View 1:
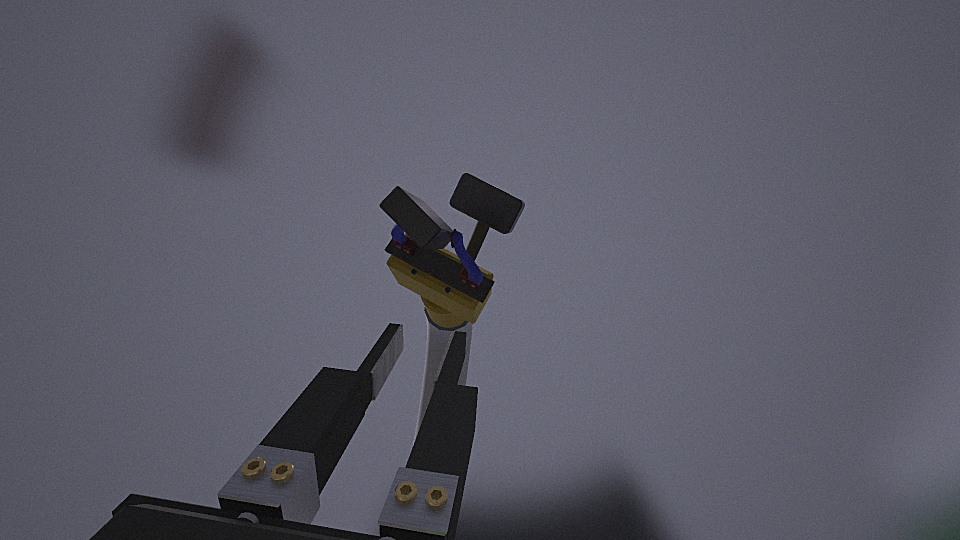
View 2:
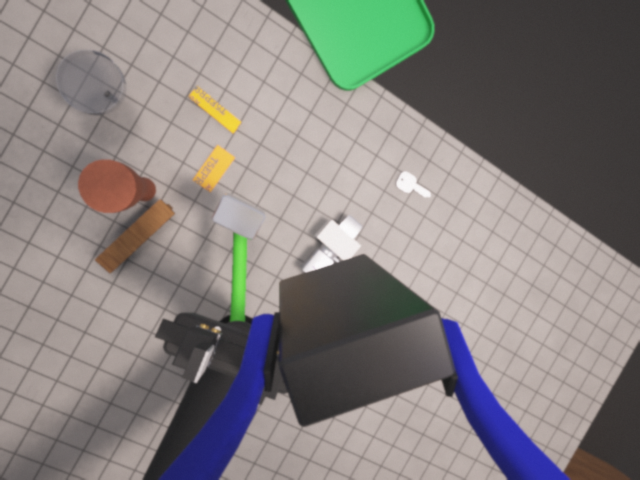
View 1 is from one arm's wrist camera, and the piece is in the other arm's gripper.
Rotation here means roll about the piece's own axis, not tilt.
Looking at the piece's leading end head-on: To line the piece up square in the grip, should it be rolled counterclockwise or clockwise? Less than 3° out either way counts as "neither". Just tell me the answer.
counterclockwise
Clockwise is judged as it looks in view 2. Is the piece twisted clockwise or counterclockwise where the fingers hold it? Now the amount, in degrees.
counterclockwise, 18°
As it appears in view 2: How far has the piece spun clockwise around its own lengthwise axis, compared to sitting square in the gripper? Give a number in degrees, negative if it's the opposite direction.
-18
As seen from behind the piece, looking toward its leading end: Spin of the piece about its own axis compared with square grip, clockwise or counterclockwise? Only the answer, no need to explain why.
counterclockwise
